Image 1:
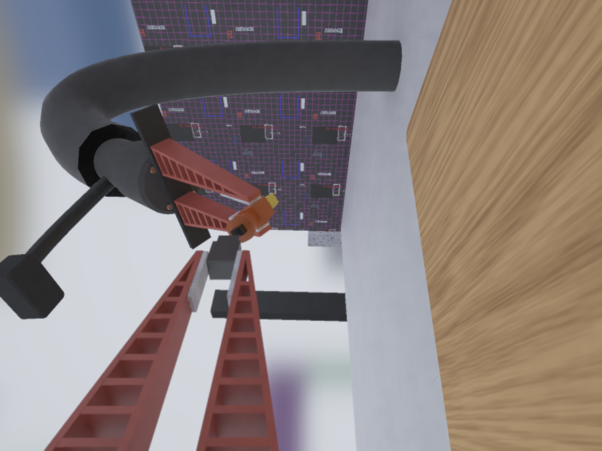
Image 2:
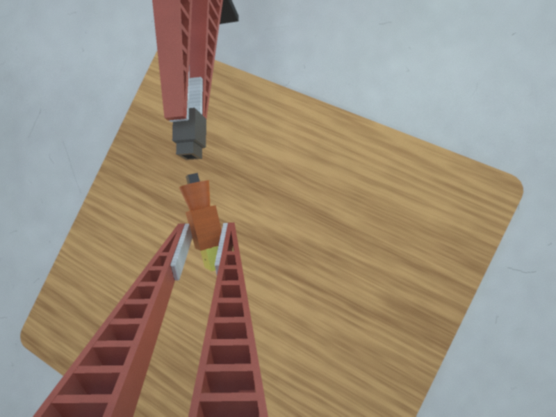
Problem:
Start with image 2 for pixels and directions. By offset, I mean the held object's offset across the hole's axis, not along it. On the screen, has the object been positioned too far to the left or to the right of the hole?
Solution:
It has been positioned too far to the right.

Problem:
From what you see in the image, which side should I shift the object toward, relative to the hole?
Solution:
The left

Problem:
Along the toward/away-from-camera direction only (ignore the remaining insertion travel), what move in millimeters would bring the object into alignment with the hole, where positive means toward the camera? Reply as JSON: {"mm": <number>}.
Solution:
{"mm": 2.0}

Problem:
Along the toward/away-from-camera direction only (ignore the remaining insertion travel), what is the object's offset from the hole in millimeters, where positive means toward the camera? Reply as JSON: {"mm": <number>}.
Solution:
{"mm": -2.0}

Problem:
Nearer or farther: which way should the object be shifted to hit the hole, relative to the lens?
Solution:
Nearer

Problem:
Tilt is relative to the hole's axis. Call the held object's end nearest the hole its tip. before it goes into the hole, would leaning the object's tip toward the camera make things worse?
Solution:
yes

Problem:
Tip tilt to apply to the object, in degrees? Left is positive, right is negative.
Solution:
-15°

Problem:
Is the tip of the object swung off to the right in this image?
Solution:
No.
